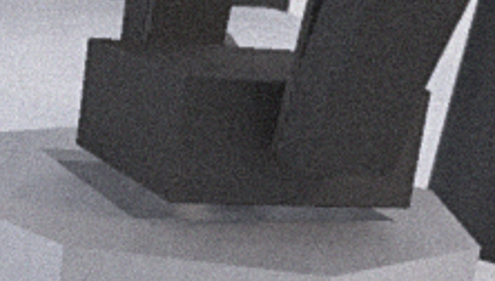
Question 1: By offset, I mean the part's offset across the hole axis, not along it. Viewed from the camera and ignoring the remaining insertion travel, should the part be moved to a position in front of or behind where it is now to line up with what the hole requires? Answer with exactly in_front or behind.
behind

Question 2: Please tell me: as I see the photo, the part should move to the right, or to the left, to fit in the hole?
To the left

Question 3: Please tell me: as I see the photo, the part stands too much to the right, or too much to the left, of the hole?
Too much to the right

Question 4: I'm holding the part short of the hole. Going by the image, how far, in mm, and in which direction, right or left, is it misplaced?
5 mm, right
